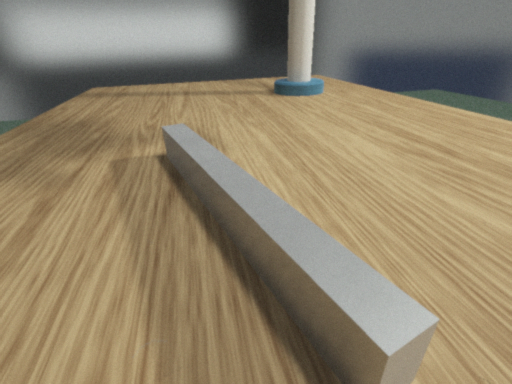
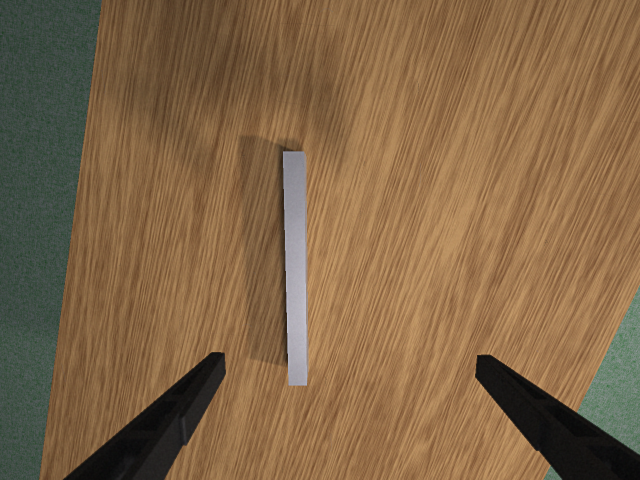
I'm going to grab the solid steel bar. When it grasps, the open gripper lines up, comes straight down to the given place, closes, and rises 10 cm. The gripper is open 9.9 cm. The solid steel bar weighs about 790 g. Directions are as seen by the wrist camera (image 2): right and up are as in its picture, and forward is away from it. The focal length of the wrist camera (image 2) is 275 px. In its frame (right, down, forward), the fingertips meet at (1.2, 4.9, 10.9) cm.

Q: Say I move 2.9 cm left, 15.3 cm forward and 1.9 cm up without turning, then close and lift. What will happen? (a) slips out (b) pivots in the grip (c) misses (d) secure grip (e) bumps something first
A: d

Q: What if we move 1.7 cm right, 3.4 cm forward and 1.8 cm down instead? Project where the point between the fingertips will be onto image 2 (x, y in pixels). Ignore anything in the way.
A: (376, 369)

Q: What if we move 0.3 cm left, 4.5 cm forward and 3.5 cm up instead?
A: (335, 265)
